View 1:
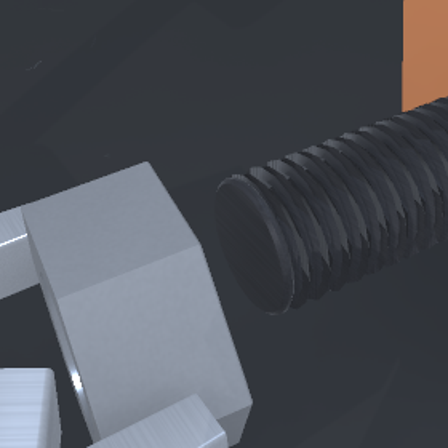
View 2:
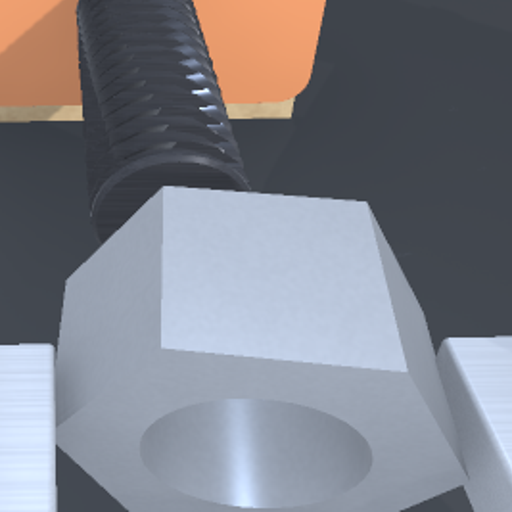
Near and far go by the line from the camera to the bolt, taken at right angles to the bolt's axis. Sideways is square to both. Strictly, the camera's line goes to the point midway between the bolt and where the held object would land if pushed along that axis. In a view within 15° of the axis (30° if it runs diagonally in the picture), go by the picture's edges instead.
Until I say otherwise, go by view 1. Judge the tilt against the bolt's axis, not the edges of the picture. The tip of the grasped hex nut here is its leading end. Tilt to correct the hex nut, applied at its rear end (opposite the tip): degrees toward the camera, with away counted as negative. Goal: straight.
9°
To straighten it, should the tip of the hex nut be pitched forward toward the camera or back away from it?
The tip should be pitched back away from the camera.
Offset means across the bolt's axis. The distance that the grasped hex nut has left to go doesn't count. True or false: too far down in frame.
True
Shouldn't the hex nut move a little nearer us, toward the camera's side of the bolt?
No
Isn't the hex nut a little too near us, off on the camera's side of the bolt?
Yes
